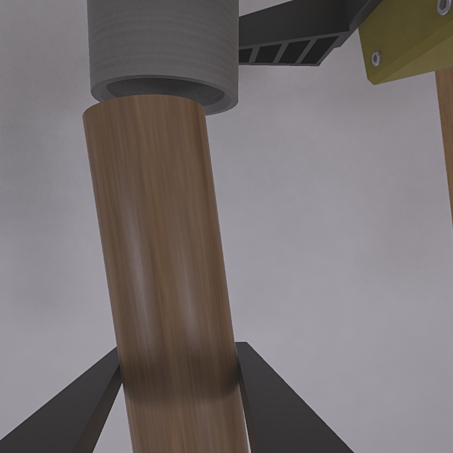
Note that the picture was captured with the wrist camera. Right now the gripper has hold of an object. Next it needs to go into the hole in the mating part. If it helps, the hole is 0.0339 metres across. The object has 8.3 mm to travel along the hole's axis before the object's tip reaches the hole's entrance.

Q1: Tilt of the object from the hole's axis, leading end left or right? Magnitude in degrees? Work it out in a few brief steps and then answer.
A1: Leading end at [146, 116]
50 mm back along its center line: [173, 309]
If it were straight, that would be at [150, 308]
The difference has a component of 22.2 px right
At about 3.85 px/mm, that's 22.2 / 3.85 = 5.8 mm
Its back end leans asin(5.8 / 50) = 7° that way, so its leading end points left
So: Left, 7°
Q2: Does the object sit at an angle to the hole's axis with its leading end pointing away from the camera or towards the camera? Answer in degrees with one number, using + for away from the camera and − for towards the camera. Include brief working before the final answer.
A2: Leading end at [146, 116]
50 mm back along its center line: [173, 309]
If it were straight, that would be at [150, 308]
The difference has a component of 5.0 px towards the camera
At about 1.26 px/mm, that's 5.0 / 1.26 = 4.0 mm
Its back end leans asin(4.0 / 50) = 5° that way, so its leading end points away from the camera
So: 5
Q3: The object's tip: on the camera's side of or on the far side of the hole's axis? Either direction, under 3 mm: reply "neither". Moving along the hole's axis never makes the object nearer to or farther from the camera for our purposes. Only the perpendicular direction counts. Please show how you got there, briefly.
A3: Leading end at [146, 116], hole at [167, 100]
Gap along the axis ≈ 8.3 mm
Pushed straight in, it lands at [145, 82]
Its miss has a component of 16.3 px towards the camera
Scale that way ≈ 1.11 px/mm
Offset = 16.3 / 1.11 = 14.7 mm
So: Camera's side
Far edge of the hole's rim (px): [166, 114]
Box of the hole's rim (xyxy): [107, 80, 224, 114]
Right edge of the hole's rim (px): [223, 104]
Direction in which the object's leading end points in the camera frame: [-0.13, -0.99, -0.06]
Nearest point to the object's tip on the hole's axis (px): [168, 129]
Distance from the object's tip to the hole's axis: 15.7 mm
